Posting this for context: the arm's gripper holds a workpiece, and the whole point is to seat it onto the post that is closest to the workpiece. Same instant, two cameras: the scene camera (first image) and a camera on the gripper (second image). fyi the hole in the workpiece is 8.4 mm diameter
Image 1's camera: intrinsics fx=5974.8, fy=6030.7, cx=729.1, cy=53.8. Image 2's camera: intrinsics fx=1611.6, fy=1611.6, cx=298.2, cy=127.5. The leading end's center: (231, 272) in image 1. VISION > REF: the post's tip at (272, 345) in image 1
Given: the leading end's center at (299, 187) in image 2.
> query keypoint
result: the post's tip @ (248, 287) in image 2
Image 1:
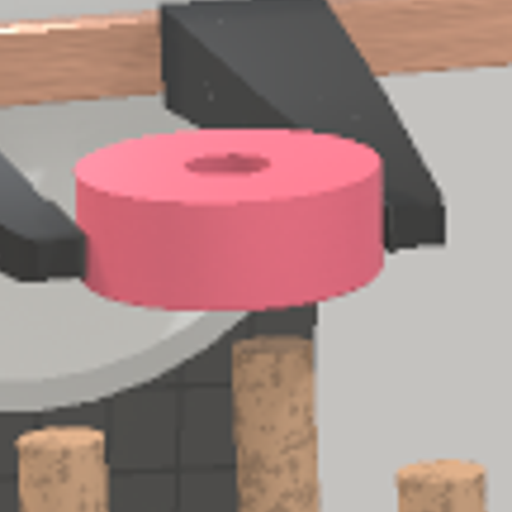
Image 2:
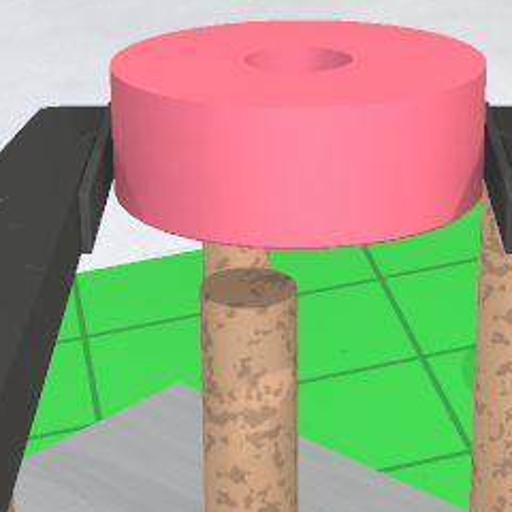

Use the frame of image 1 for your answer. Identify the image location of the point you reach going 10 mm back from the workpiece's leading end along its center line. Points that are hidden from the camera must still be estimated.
(228, 169)
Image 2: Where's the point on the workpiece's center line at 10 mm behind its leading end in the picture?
(298, 64)
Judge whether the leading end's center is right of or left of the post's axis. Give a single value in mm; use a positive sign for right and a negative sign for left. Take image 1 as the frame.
-3.6
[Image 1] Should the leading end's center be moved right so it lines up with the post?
yes
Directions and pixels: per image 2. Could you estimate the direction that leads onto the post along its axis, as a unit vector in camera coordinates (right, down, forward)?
[0.00, 0.95, 0.32]
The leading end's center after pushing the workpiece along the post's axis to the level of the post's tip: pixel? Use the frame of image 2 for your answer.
(299, 278)
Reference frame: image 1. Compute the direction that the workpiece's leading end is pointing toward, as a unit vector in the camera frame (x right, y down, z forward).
[0.01, 0.97, 0.22]
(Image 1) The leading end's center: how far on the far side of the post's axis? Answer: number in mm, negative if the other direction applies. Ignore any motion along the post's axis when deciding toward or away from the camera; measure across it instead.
-2.5
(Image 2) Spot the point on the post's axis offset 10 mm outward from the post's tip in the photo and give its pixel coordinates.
(247, 168)
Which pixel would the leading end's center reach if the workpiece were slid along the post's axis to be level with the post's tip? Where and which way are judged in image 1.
(234, 353)
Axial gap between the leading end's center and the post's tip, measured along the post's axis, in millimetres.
7.8 mm
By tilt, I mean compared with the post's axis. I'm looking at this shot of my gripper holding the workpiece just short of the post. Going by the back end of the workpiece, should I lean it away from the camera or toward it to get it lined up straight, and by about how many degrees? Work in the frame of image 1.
Away from the camera, 3°
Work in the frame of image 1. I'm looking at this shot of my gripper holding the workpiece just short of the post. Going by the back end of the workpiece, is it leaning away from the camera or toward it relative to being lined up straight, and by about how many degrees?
Toward the camera, 3°
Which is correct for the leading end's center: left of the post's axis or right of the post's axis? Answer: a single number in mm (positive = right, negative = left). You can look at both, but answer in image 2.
4.0
